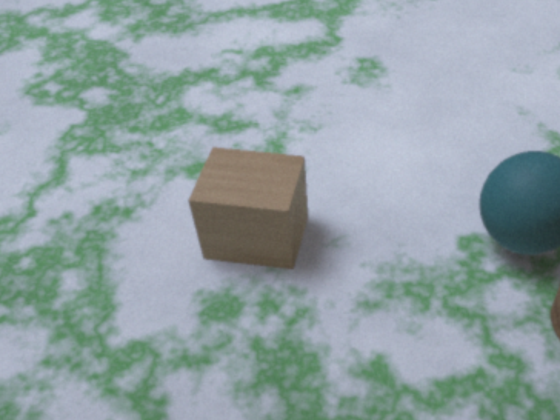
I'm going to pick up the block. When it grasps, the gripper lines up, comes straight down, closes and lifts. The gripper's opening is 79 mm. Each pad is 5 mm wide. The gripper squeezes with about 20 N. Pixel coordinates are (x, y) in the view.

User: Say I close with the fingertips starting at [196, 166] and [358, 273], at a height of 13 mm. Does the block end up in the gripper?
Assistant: Yes.
